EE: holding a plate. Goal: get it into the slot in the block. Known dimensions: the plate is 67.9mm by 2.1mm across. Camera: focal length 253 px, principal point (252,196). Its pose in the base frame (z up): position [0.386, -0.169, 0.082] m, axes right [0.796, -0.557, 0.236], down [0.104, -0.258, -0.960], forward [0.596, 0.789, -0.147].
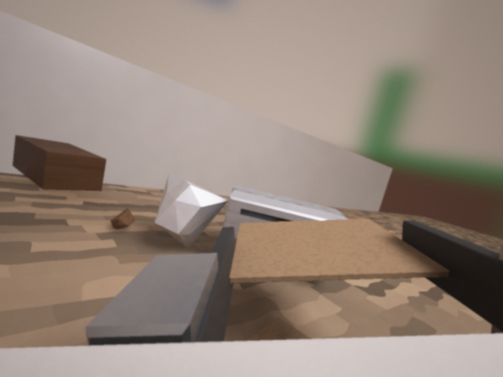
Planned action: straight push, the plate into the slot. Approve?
No. Swing the plate's rear end 3° up in the image, pivoting on its leading end. Twist it 16° clockwise, as seen from its rear end. Shift the plate 1.6 mm left and 8.9 mm down in the image. Then push it straight in.
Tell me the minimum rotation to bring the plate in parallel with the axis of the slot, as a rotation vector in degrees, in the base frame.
[-2, 2, 0]
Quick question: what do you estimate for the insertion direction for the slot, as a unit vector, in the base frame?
[0.58, 0.81, 0.00]
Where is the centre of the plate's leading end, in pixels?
(303,222)
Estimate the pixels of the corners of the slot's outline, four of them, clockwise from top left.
(241,208), (343,232), (341,238), (239,214)
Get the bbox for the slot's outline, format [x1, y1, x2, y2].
[239, 208, 343, 238]
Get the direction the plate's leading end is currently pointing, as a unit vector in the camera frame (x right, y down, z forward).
[0.01, -0.20, 0.98]
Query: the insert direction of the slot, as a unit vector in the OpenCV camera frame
[0.01, -0.15, 0.99]
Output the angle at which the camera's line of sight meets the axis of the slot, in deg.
17°
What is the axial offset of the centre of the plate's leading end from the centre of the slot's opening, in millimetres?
31.8 mm
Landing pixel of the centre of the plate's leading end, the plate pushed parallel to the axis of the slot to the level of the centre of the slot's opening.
(294,210)
